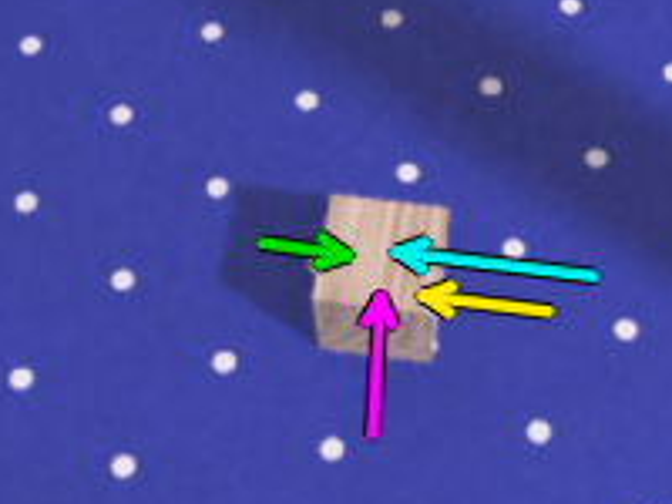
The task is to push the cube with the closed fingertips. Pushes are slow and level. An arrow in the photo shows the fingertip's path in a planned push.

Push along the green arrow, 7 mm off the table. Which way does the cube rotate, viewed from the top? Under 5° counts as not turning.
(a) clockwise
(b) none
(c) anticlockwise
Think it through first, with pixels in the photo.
The push goes from (262, 242) to (347, 255).
In the photo, it goes mostly right.
The center of mass is at (382, 280). Projected to the push's height, it's at (383, 295).
The push's line passes above the center of mass.
Pushing right, above the center of mass, turns it clockwise.
Answer: a
